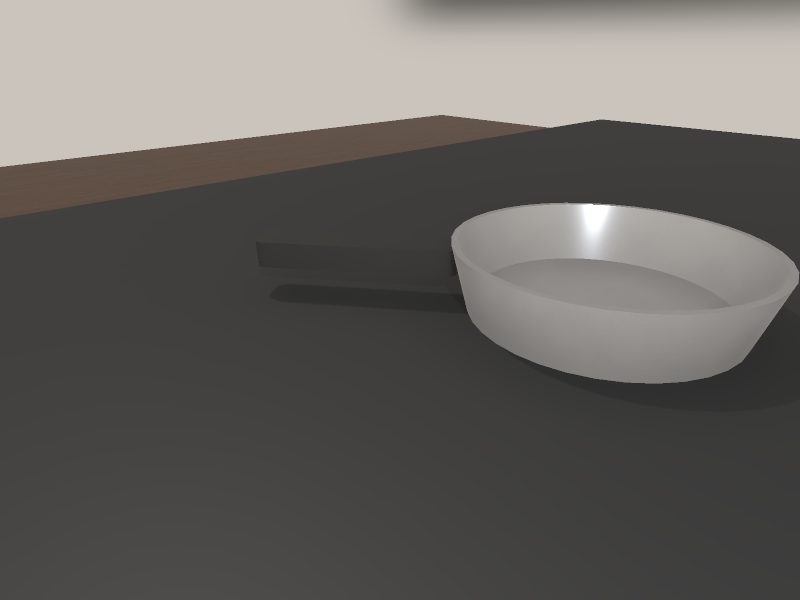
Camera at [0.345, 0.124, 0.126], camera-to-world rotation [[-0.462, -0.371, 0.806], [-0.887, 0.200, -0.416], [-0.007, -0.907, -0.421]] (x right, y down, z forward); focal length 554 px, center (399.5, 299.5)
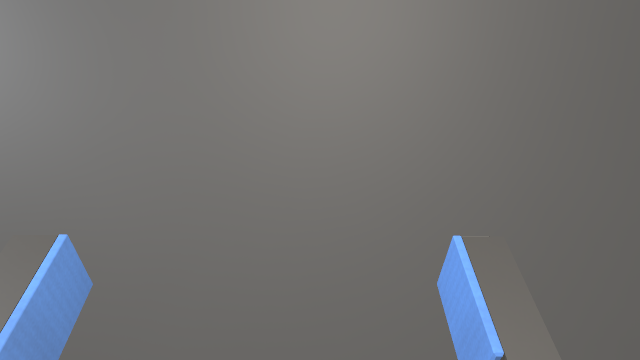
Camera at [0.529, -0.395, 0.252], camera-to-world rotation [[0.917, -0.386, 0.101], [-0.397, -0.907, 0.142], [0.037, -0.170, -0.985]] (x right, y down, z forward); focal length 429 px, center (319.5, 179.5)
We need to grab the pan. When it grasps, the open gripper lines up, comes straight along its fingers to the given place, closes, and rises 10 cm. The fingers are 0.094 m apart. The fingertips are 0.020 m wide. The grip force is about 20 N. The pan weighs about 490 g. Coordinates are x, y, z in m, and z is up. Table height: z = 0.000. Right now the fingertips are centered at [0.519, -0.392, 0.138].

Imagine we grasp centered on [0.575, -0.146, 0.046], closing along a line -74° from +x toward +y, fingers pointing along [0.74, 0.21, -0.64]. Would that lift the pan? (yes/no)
no
